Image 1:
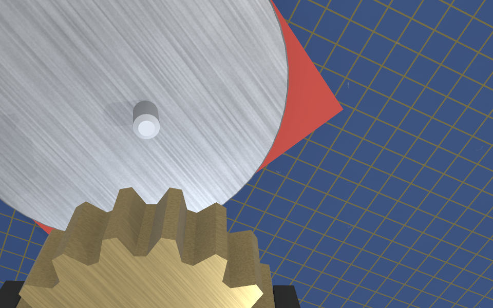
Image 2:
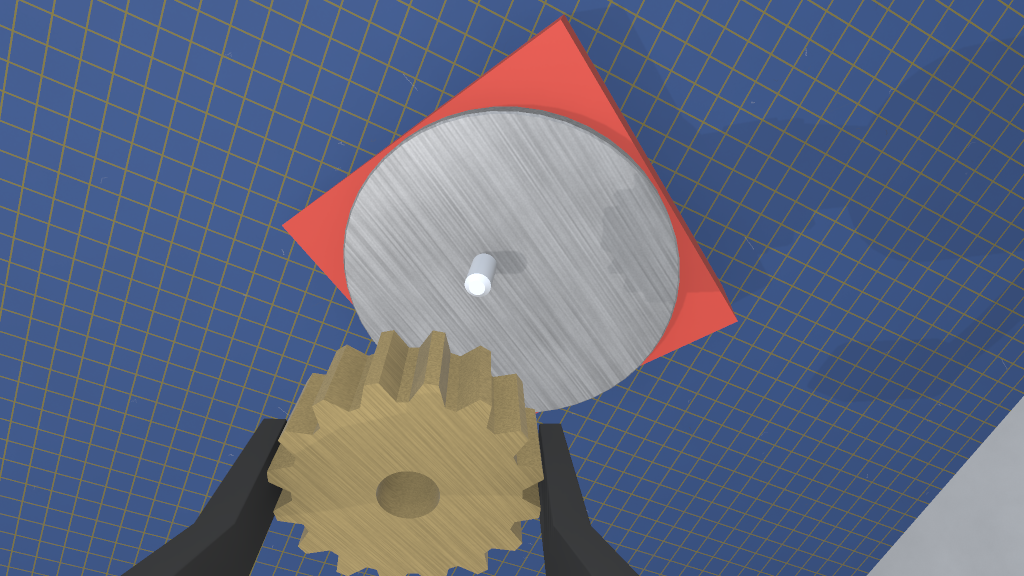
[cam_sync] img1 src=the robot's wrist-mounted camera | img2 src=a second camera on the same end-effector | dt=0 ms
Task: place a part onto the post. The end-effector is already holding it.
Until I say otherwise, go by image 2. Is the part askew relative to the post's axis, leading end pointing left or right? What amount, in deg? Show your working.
Leading end at (418, 432)
10 mm back along its center line: (413, 462)
If it were straight, that would be at (407, 464)
The difference has a component of 5.5 px right
At about 4.54 px/mm, that's 5.5 / 4.54 = 1.2 mm
Its rear end leans asin(1.2 / 10) = 7° that way, so its leading end points left
So: Left, 7 deg

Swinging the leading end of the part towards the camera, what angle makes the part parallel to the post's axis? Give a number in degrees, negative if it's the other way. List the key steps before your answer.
Leading end at (418, 432)
10 mm back along its center line: (413, 462)
If it were straight, that would be at (407, 464)
The difference has a component of 3.1 px towards the camera
At about 3.18 px/mm, that's 3.1 / 3.18 = 1.0 mm
Its rear end leans asin(1.0 / 10) = 6° that way, so its leading end points away from the camera
So: 6

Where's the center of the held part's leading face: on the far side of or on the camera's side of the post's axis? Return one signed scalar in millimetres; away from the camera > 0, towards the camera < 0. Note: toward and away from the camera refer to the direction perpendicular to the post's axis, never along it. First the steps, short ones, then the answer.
Image 2: leading end at (418, 432), post at (477, 287)
Image 1: leading end at (155, 287), post at (146, 128)
Let g be the gap along the axis, d the offset away from image 2's camera, and s the offset to the right in image 2
s ≈ -2.5 mm
In image 2 it looks 36.8 mm out along the axis: 0.5 g + 0.86 d + 0.01 s = 36.8
In image 1 it looks 38.6 mm out along the axis: 0.33 g - 0.9 d - 0.29 s = 38.6
Solving: g = 89.6 mm, d = -9.2 mm
So: -9.2
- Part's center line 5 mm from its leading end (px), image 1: (153, 301)
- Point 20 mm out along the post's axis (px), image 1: (147, 147)
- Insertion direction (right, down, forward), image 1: [-0.19, -0.38, 0.91]
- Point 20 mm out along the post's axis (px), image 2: (468, 314)
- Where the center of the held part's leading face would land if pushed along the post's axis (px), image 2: (477, 265)
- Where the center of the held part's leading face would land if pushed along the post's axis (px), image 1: (147, 151)

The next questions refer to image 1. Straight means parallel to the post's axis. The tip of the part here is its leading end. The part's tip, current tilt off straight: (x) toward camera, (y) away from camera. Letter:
x

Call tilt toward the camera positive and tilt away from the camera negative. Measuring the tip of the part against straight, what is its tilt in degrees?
+3°
